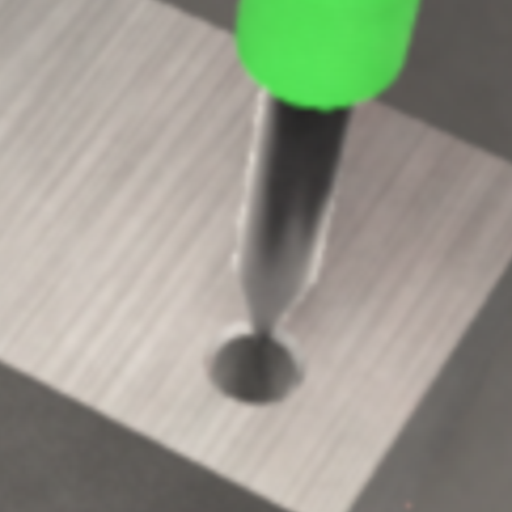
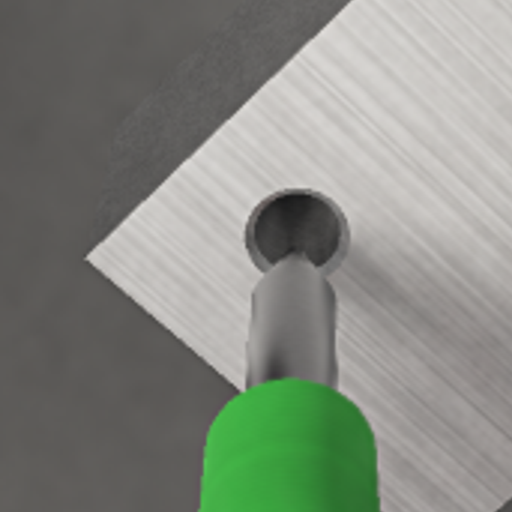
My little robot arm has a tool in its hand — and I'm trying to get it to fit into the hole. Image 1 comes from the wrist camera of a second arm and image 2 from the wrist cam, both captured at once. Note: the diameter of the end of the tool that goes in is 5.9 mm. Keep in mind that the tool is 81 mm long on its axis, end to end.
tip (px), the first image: x=259, y=341
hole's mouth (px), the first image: x=255, y=363
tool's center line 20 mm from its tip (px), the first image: x=297, y=154
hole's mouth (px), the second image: x=297, y=236
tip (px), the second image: x=294, y=252
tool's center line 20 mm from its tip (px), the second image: x=292, y=379
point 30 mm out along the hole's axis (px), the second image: x=294, y=432
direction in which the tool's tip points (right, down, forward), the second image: [-0.07, -0.38, 0.92]
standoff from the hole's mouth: 3.0 mm
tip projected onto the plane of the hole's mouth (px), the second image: x=294, y=236
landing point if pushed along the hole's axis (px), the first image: x=255, y=365

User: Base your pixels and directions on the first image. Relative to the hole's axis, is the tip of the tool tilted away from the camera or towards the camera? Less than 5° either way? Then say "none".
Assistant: none
